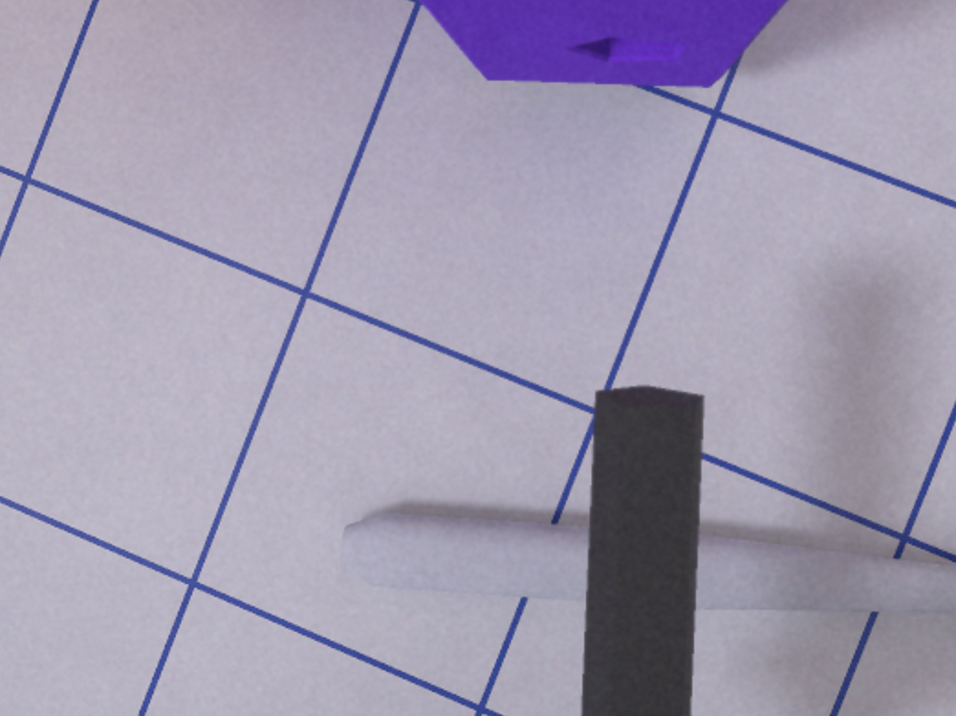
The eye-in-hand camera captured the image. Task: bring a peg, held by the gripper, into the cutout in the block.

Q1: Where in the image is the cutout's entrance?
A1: [628, 51]
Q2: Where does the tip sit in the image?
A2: [652, 397]
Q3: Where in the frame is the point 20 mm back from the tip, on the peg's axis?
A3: [641, 640]
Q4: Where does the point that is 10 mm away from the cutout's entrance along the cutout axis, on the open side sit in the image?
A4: [623, 166]
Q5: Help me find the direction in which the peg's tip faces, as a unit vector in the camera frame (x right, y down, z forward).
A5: [0.04, -1.00, 0.01]
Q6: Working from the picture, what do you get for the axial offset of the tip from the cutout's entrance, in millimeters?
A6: 29.0 mm
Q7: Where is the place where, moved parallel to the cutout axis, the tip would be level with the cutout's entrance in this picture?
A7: [667, 45]
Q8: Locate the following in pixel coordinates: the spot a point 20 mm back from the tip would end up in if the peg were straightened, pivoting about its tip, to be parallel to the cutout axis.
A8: [641, 640]
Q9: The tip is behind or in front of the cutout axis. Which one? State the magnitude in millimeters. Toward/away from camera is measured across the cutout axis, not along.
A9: in front, 2.6 mm
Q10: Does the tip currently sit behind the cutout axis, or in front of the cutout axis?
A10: in front
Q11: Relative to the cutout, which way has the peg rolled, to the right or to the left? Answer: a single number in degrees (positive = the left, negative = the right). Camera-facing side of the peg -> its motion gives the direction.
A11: 13.5
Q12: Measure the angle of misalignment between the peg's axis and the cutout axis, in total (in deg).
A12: 0.0°
